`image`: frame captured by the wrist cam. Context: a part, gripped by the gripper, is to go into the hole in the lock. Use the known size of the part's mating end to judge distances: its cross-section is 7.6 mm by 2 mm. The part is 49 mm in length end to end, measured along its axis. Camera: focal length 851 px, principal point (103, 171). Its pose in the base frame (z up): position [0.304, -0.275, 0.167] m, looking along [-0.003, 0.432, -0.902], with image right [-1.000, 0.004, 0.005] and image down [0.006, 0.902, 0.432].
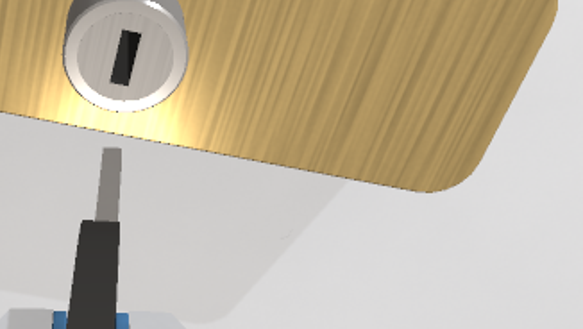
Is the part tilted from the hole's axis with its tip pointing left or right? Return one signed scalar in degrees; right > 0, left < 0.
2
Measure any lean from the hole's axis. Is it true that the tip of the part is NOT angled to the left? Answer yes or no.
yes
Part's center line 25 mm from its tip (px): (99, 310)
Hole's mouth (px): (125, 58)
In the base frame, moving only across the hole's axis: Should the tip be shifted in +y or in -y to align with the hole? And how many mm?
-y, 0.7 mm
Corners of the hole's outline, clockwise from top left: (122, 29), (141, 33), (128, 86), (109, 82)
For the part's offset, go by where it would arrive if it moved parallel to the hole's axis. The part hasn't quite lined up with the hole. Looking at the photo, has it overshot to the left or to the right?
It has overshot to the left.
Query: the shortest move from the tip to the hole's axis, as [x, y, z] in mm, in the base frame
[-1.5, -0.7, 0.1]
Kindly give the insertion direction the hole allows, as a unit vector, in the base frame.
[-0.03, -0.12, -0.99]
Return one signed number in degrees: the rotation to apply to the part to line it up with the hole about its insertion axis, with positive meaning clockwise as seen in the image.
10
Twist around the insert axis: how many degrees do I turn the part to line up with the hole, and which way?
10°, clockwise
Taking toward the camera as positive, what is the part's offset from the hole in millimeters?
-0.7 mm
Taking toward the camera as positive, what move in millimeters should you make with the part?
0.7 mm
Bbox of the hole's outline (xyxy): [109, 29, 141, 86]
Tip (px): (112, 162)
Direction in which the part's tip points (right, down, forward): [0.06, -0.54, 0.84]
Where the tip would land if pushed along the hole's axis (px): (114, 63)
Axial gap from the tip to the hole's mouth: 26.6 mm
